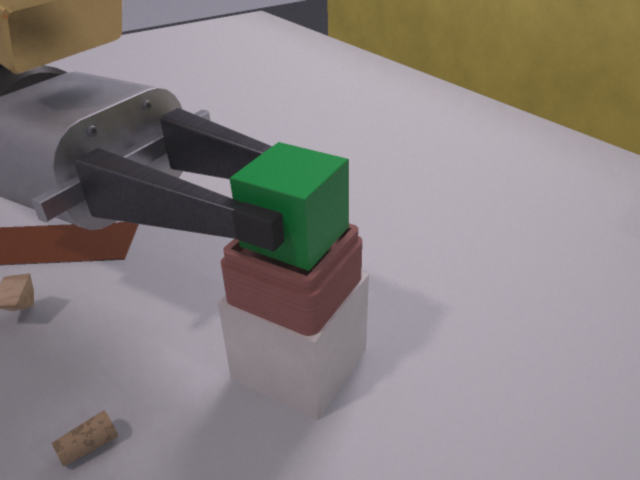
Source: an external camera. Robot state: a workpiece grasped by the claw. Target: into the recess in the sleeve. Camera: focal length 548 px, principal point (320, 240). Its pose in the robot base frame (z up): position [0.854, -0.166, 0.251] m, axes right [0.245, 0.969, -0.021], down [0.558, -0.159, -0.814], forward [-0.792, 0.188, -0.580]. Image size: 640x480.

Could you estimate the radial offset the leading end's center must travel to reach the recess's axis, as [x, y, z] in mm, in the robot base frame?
[-2.1, -1.1, 0.0]

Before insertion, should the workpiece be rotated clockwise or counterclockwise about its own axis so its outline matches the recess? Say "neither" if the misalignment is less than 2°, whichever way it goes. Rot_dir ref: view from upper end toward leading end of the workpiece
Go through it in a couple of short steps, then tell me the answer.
Across its leading end, its midline runs from (263, 226) to (330, 248)
Matched to the recess, that would run from (263, 226) to (330, 248)
So it's rolled about 0°
Final answer: neither

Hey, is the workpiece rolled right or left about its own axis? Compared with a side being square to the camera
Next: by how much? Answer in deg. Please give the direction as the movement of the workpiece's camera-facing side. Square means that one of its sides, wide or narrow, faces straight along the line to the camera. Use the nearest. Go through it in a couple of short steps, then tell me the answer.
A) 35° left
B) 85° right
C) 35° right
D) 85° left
Across its leading end, its midline runs from (263, 226) to (330, 248)
Square to the camera, that would run from (256, 239) to (335, 233)
So it's rolled about 35° left
Final answer: A

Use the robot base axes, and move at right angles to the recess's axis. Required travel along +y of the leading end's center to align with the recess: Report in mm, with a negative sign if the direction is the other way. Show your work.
Move right ≈ -1.5 mm, along [0.17, 0.98, 0.00]
Move to the far side ≈ 1.9 mm, along [-0.98, 0.17, 0.00]
y: -1.5 × 0.98 + 1.9 × 0.17 = -1.1 mm
Final answer: -1.1

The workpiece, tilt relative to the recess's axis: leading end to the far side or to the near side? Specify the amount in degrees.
far side, 1°

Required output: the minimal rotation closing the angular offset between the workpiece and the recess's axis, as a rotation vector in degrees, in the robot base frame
[-1, -1, 0]

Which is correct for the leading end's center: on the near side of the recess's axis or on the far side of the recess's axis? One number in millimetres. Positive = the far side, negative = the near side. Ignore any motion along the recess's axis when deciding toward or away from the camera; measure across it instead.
-1.9

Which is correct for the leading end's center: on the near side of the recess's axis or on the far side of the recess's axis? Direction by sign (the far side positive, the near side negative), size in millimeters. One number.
-1.9

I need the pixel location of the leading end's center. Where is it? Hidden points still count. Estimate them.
(295, 236)

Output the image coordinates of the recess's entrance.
(292, 238)

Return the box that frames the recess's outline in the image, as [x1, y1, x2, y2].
[230, 206, 351, 276]

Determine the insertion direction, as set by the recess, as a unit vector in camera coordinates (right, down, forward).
[0.02, 0.81, 0.58]

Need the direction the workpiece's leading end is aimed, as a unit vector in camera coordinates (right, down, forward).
[0.04, 0.80, 0.60]

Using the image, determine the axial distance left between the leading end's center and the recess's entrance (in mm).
2.0 mm

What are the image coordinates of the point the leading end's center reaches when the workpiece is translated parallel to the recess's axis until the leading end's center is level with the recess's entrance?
(295, 240)

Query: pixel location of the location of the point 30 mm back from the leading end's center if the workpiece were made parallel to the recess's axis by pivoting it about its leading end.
(292, 176)
